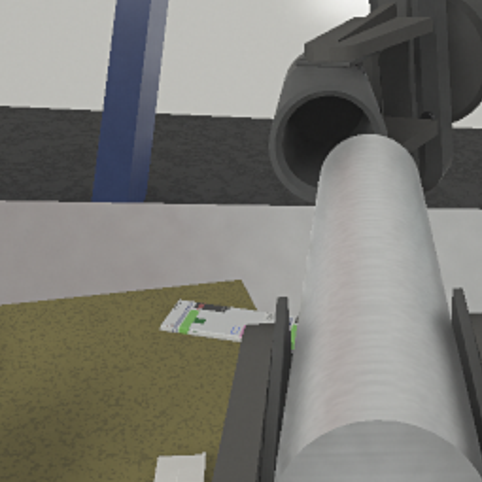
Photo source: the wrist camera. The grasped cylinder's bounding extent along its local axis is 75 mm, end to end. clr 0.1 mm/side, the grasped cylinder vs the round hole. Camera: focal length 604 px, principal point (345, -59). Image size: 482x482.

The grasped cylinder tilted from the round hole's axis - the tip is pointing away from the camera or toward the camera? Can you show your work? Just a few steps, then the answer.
If it were straight, the grasped cylinder would be seen about 21° from end-on
It's seen about 25° from end-on
Its back end leans 25 - 21 = 4° away from the camera, so its tip points toward the camera
=> toward
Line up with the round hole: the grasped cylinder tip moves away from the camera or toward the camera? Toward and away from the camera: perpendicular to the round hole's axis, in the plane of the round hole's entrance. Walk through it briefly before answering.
Tip at (369, 183), round hole at (328, 144)
Gap along the axis ≈ 10.8 mm
Pushed straight in, it lands at (365, 166)
Its miss has a component of 26.9 px away from the camera
Scale that way ≈ 4.19 px/mm
Offset = 26.9 / 4.19 = 6.4 mm
=> toward
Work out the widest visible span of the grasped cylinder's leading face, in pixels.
100
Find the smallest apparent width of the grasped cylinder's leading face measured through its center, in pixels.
97
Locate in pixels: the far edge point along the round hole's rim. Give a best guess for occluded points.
(335, 191)
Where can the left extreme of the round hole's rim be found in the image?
(282, 151)
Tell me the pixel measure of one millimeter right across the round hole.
4.2
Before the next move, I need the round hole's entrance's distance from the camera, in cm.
15.2 cm
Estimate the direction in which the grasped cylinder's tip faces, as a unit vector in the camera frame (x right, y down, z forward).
[0.02, -0.05, 1.00]
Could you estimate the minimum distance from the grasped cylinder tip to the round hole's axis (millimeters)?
10.3
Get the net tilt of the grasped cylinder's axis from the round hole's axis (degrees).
5
